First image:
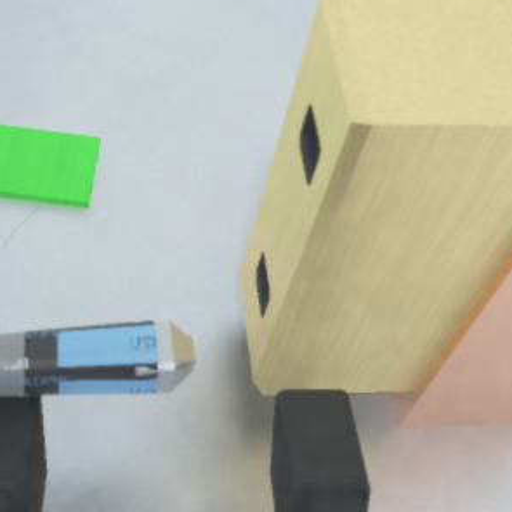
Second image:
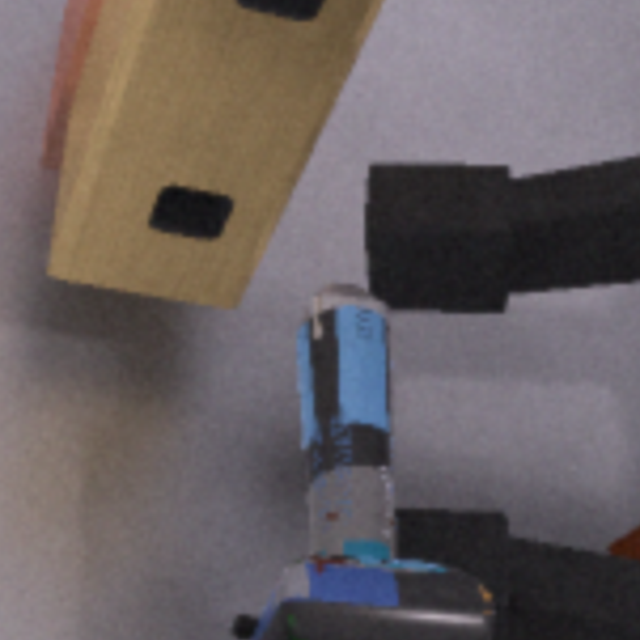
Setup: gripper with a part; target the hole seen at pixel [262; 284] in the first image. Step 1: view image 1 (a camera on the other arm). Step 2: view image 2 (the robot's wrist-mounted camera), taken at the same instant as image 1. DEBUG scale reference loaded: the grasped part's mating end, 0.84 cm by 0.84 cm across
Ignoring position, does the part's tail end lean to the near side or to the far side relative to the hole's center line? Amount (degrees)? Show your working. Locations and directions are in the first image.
If it were straight, the part would be seen about 82° from end-on
It's seen about 81° from end-on
Its tail end leans 82 - 81 = 1° to the near side, so its tip points to the far side
Answer: Near side, 1 degree
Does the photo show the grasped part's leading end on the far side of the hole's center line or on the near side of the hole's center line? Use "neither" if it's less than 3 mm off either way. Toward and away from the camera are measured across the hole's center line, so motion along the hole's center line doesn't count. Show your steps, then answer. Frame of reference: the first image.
The first image: tip at (192, 354), hole at (262, 284)
The second image: tip at (340, 293), hole at (191, 213)
Let g be the gap along the axis, d the offset away from the first image's camera, and s the offset downward in the first image
s ≈ 10.2 mm
In the first image it looks 10.4 mm out along the axis: 0.98 g + 0.21 d - 0.01 s = 10.4
In the second image it looks 16.8 mm across the axis (right is positive): -0.63 d + 0.78 s = 16.8
Solving: g = 13.7 mm, d = -14.0 mm
Answer: Near side
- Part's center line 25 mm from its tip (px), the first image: (17, 363)
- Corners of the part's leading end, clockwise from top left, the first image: (192, 336), (195, 360), (193, 372), (189, 349)
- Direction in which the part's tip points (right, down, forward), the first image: [0.99, -0.01, 0.13]
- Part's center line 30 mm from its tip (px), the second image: (353, 546)
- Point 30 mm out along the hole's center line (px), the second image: (175, 438)
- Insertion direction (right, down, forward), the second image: [-0.03, -0.74, 0.68]
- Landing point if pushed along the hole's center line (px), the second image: (339, 197)
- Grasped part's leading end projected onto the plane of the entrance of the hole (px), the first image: (285, 352)
